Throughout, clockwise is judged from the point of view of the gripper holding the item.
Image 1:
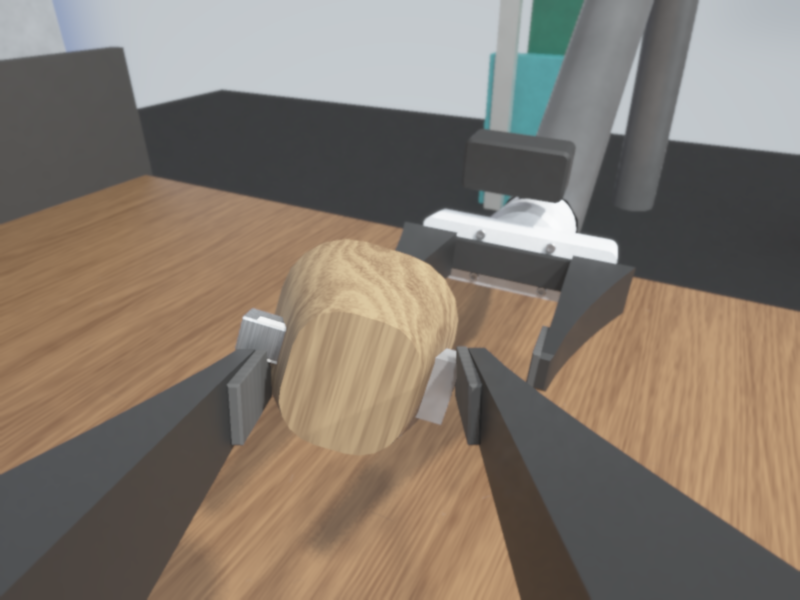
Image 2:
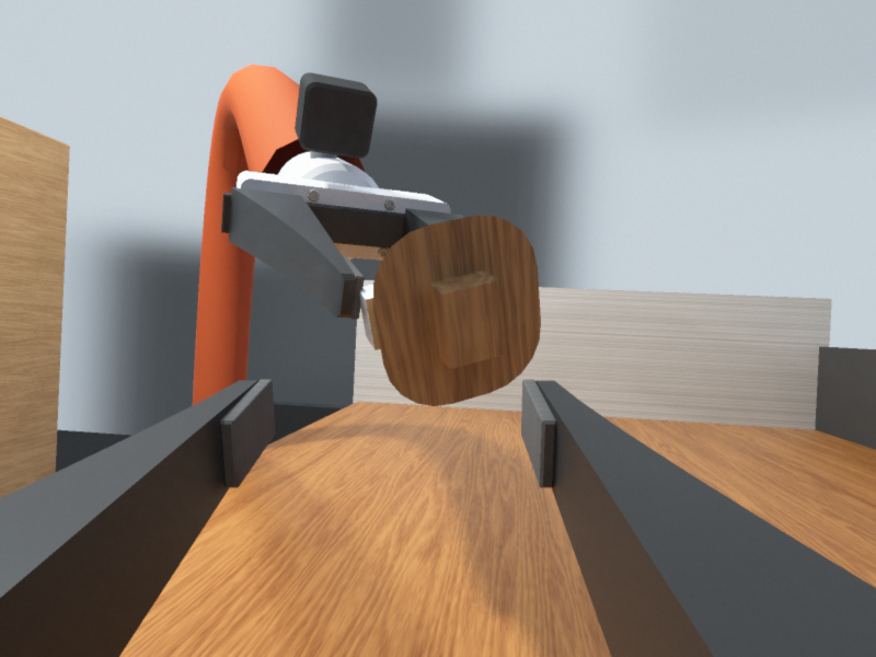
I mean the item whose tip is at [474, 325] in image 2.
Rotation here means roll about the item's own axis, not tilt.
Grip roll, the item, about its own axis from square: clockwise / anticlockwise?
clockwise
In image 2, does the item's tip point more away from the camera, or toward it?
toward
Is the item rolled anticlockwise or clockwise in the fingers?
clockwise
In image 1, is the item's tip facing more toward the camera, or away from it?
away
